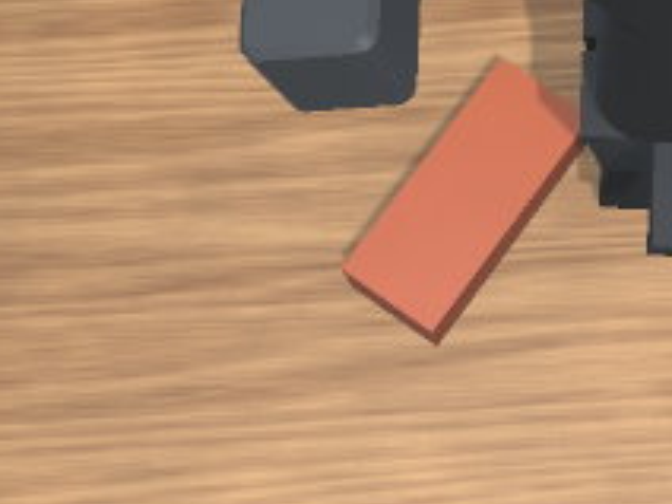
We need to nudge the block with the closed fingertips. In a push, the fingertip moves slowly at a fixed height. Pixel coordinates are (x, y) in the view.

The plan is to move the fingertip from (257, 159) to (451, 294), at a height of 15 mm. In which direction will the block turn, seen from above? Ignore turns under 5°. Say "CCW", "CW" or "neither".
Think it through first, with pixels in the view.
In the view, it goes mostly right.
The center of mass is at (469, 203). Projected to the push's height, it's at (468, 197).
The push's line passes below the center of mass.
Pushing right, below the center of mass, turns it counterclockwise.
Answer: CCW
